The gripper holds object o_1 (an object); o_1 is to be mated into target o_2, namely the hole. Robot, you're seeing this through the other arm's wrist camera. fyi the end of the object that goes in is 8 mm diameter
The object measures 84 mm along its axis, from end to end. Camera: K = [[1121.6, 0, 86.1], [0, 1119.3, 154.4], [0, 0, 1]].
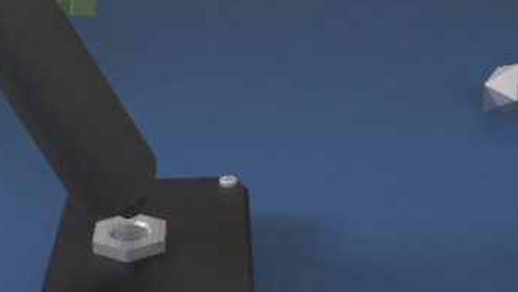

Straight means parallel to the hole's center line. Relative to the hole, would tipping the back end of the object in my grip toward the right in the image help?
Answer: Yes
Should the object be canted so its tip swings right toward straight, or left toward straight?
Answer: Left
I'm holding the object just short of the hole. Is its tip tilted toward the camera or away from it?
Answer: Away from the camera.
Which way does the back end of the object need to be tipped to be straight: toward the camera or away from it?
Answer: The back end needs to be tipped away from the camera.
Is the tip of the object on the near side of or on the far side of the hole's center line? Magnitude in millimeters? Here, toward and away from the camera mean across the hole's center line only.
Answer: Far side, 1.2 mm
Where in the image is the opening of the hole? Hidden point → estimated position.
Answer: [129, 230]
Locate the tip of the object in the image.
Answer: [132, 206]
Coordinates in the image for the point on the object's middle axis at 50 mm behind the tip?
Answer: [46, 74]
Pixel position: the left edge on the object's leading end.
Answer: [117, 210]
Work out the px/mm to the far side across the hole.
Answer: 1.9
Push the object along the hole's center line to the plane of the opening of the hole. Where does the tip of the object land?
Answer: [133, 228]
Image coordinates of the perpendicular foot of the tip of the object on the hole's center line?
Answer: [128, 208]
